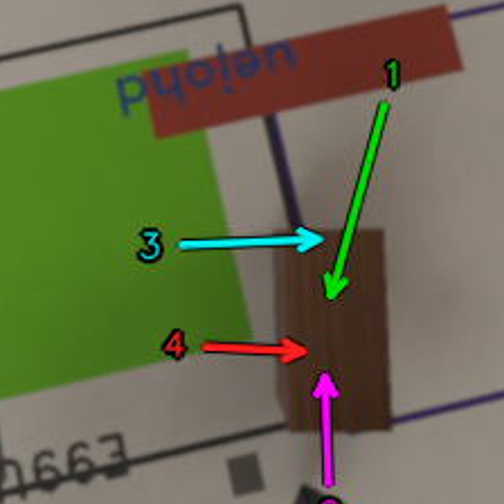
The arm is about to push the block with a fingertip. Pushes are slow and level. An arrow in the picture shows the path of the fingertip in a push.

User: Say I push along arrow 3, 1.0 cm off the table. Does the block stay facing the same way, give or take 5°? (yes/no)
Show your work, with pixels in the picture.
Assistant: The push goes from (181, 245) to (318, 239).
In the picture, it goes mostly right.
The center of mass is at (325, 319). Projected to the push's height, it's at (320, 314).
The push's line passes above the center of mass.
Pushing right, above the center of mass, turns it clockwise.
Answer: no
